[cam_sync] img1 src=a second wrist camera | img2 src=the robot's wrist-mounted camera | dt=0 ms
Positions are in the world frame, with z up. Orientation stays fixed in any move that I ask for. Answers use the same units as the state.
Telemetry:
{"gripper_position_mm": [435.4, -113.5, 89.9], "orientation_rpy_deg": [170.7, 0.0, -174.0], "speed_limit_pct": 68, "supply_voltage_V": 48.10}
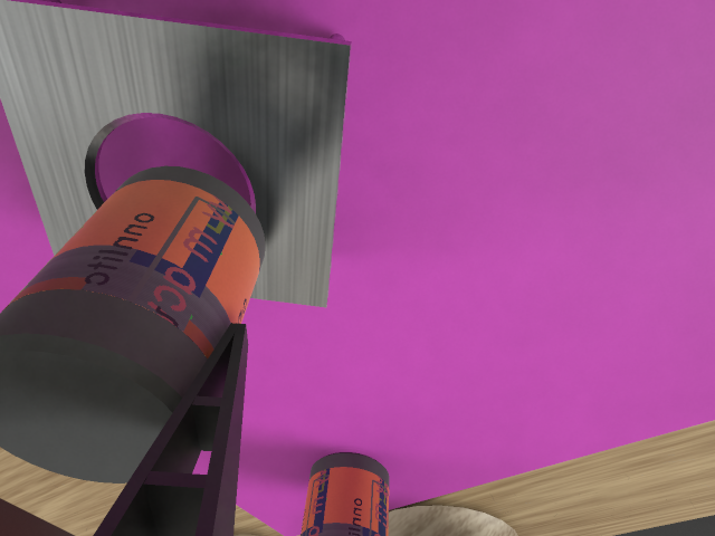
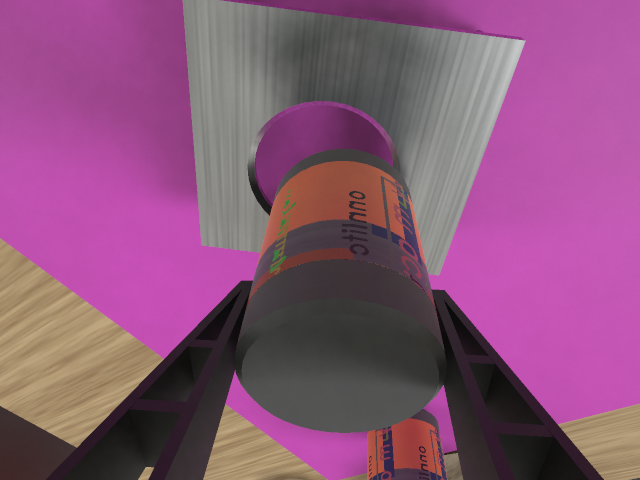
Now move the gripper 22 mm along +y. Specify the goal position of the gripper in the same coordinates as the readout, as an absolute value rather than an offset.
[435.4, -91.5, 89.9]
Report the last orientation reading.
[170.7, 0.0, -174.0]
